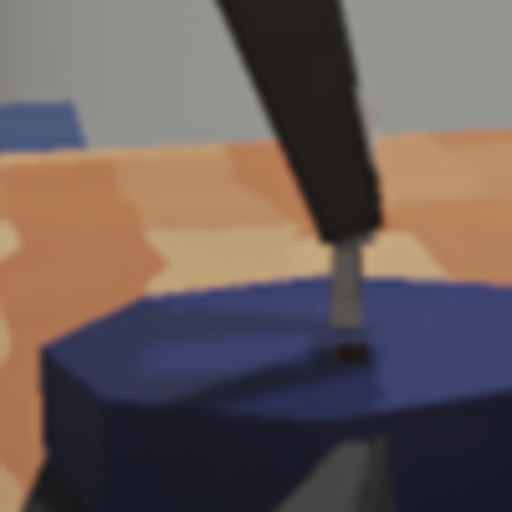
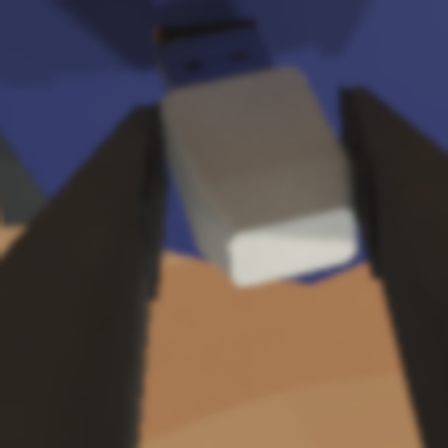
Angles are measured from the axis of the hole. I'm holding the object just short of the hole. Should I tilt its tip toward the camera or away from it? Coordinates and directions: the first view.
Away from the camera.
